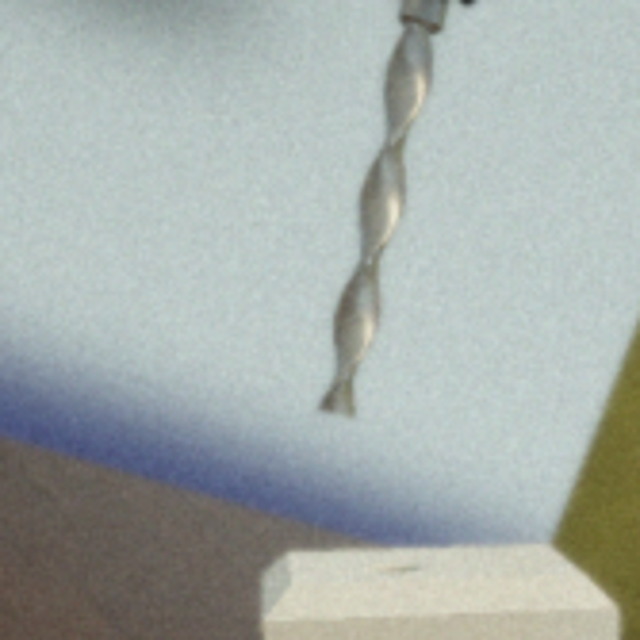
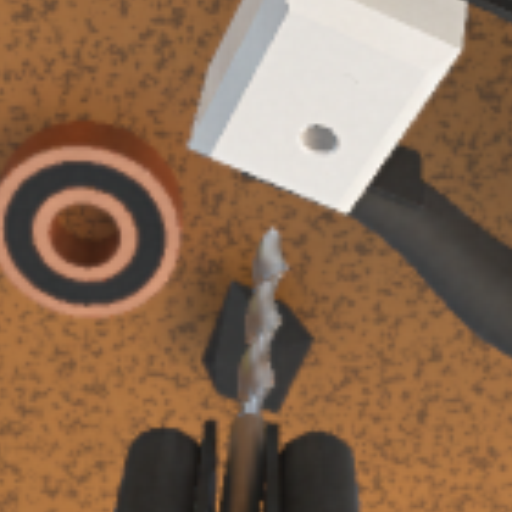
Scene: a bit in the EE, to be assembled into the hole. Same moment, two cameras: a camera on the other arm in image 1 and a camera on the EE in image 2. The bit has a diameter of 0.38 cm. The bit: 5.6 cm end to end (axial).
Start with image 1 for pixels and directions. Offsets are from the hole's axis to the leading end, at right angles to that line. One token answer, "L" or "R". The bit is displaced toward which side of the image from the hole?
L
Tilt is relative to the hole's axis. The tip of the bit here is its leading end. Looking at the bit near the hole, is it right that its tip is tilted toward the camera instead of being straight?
Yes
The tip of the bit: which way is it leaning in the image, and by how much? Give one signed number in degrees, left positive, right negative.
14°
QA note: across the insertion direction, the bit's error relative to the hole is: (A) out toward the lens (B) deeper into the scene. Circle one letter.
B
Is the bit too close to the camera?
No.
